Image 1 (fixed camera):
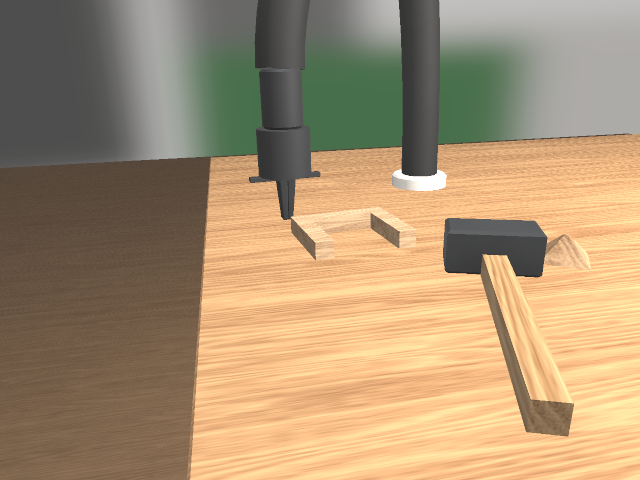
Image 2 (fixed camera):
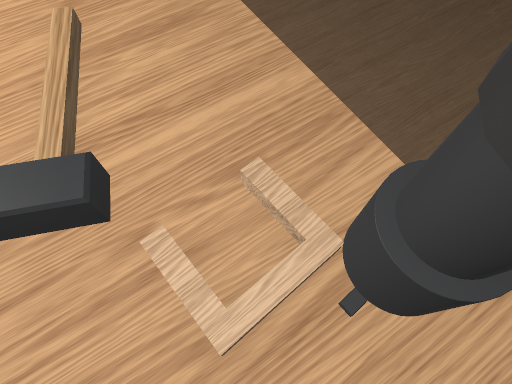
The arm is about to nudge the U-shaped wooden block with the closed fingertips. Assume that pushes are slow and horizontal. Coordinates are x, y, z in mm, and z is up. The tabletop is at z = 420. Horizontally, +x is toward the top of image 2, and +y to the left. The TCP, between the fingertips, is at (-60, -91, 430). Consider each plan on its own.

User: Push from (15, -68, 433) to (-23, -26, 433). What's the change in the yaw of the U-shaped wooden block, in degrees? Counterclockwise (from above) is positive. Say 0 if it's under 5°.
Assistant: 0

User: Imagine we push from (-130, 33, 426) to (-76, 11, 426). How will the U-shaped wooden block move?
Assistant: It slides along with almost no turn.

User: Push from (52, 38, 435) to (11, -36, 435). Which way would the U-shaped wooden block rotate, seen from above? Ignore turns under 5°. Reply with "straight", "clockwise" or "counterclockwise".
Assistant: clockwise

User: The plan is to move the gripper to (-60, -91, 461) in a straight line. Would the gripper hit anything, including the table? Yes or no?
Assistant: No

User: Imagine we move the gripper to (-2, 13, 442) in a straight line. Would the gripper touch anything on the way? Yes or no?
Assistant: Yes

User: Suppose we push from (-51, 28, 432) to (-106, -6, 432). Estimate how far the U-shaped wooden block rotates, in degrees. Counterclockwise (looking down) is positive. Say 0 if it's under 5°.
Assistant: 18

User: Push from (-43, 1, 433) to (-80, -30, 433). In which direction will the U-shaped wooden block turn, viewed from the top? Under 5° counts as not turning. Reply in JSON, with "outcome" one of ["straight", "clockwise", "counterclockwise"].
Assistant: {"outcome": "straight"}

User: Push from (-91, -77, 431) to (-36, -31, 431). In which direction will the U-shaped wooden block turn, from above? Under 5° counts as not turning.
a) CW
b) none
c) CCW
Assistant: c

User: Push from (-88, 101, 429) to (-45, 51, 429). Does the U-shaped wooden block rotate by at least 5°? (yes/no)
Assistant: yes

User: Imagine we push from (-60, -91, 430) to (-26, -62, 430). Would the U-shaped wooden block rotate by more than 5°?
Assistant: Yes
